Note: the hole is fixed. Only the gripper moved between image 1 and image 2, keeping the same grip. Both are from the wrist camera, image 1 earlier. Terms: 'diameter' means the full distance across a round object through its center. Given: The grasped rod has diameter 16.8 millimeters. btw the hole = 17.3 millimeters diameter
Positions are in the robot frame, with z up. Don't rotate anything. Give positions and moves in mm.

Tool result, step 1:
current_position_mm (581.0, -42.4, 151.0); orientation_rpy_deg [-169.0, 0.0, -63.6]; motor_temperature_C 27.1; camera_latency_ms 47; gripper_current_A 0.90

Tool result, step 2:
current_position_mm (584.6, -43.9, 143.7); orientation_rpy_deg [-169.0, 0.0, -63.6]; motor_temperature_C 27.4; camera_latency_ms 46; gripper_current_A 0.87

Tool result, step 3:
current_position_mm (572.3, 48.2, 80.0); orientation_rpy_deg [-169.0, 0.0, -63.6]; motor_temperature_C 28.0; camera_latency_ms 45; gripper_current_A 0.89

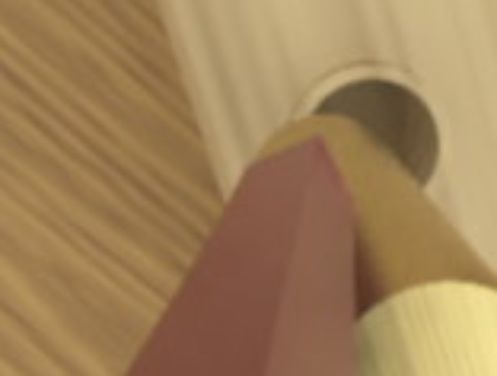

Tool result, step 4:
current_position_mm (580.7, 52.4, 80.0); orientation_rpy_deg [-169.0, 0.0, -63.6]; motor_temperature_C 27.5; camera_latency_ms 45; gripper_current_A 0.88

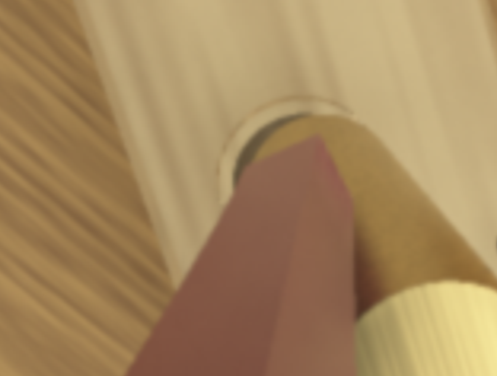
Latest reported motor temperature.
27.5 C
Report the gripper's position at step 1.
(581.0, -42.4, 151.0)
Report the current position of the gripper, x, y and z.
(580.7, 52.4, 80.0)
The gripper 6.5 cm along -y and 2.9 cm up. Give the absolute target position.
(580.7, -12.6, 109.0)
